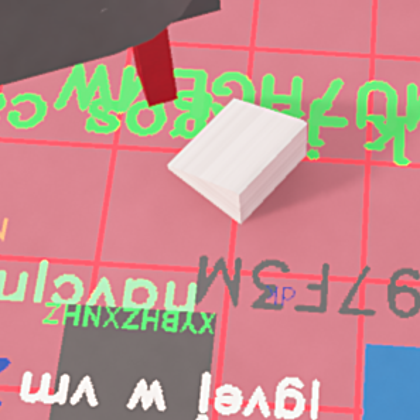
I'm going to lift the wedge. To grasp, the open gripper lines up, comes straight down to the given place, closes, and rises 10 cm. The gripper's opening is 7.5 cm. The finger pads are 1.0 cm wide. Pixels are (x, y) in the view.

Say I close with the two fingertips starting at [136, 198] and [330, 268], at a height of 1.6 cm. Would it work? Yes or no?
No
